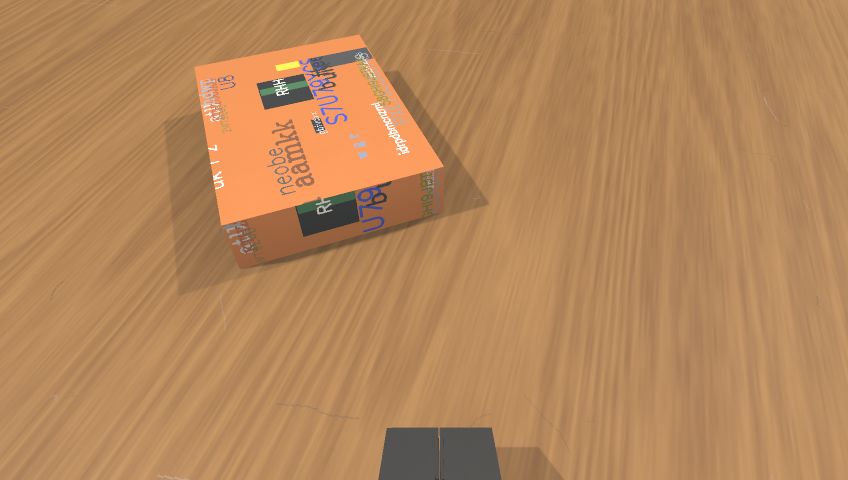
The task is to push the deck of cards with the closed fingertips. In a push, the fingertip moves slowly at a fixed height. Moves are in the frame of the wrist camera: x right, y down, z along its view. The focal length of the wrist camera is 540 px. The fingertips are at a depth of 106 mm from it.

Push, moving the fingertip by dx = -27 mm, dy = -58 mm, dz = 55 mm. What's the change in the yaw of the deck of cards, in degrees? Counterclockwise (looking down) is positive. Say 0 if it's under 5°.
0

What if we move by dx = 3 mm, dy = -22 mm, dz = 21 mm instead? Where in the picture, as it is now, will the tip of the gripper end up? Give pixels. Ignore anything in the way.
(448, 329)

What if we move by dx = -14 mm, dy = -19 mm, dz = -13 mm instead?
(358, 377)

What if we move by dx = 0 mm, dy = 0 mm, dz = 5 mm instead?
(438, 447)

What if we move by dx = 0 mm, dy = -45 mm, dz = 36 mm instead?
(435, 233)

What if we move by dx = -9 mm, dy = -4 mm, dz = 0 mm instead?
(394, 435)
